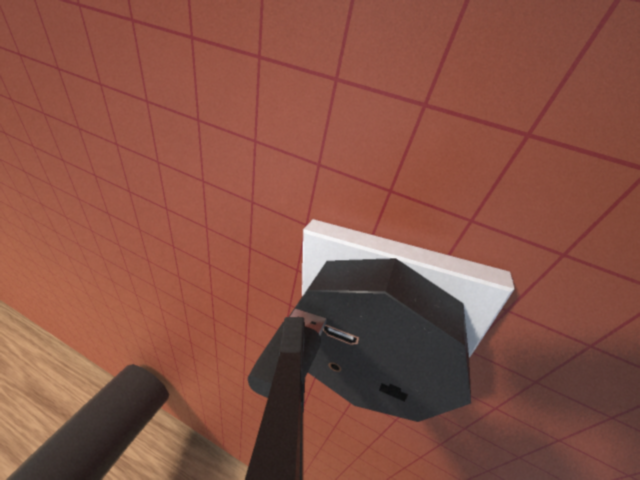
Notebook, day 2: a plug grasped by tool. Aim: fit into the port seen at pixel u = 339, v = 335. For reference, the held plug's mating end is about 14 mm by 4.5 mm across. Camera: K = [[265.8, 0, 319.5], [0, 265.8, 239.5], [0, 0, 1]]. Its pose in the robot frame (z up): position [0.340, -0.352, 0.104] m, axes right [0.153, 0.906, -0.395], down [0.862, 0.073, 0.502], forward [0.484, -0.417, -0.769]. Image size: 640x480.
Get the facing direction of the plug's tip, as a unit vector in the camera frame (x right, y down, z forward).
[0.38, -0.48, 0.79]

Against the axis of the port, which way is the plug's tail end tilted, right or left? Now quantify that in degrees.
1° right

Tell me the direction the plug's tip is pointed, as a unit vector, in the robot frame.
[0.02, -0.03, -1.00]

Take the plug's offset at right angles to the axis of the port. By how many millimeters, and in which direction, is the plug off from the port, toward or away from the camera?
4.8 mm toward the camera

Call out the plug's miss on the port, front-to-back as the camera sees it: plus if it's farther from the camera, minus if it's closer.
-4.8 mm

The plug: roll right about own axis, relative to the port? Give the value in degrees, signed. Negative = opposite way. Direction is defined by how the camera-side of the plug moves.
-4

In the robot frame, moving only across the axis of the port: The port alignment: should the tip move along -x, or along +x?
+x

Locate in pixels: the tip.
(310, 316)

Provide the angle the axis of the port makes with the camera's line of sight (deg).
54

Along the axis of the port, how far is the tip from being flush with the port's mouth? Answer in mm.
2.6 mm

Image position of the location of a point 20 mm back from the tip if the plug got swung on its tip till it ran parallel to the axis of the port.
(287, 357)

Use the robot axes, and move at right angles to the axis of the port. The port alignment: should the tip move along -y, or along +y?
+y

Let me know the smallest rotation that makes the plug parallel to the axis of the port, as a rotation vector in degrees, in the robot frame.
[1, 1, 0]

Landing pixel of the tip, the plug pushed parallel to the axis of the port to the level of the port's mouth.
(313, 312)

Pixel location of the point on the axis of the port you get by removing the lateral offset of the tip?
(337, 340)

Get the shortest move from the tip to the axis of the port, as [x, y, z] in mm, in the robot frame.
[10.6, 10.7, 0.0]
